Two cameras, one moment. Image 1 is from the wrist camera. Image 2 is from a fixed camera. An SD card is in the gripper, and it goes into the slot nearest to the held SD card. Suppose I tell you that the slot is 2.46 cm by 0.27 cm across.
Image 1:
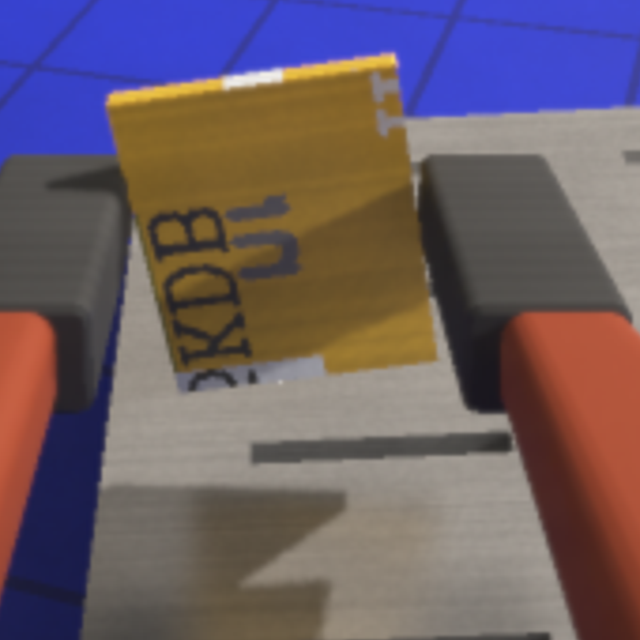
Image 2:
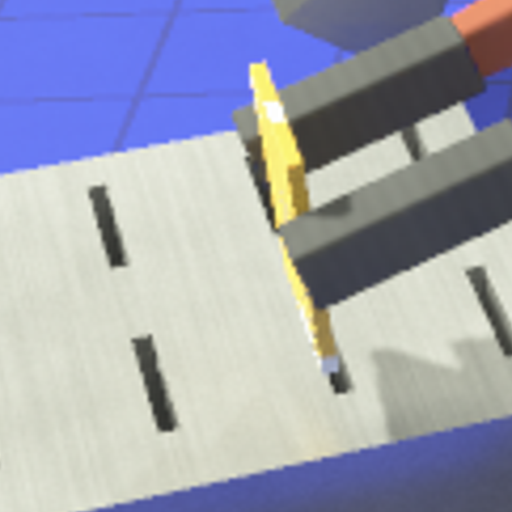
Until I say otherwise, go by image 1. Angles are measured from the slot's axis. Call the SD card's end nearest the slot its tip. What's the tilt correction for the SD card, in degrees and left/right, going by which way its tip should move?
6° left
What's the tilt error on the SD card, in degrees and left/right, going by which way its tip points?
6° right
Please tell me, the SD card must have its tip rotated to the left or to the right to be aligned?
To the left.
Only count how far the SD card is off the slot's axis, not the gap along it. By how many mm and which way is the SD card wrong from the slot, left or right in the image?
6.4 mm left
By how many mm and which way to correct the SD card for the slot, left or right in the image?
6.4 mm right
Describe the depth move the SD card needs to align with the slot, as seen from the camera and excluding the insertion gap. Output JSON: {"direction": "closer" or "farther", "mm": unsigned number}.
{"direction": "closer", "mm": 1.8}
